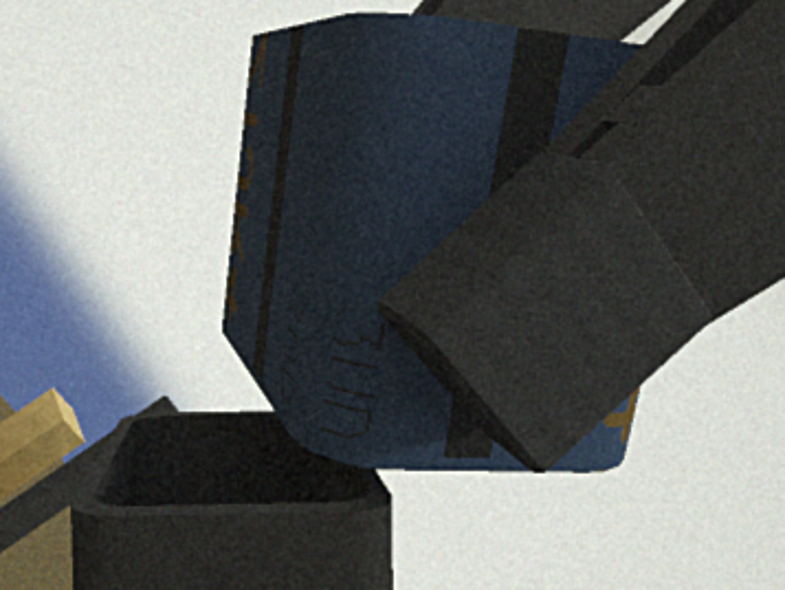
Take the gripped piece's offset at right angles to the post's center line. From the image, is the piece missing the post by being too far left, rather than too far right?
No
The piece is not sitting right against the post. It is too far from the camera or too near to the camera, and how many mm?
Too far from the camera, by 9.6 mm.
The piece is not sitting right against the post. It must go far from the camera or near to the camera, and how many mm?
Near to the camera, by 9.6 mm.
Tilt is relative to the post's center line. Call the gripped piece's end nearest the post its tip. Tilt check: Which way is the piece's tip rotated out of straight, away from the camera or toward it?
The tip is rotated 8° away from the camera.
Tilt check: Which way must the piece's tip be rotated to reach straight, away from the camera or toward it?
The tip must be rotated 8° toward the camera.
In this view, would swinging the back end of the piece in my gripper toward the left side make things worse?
No
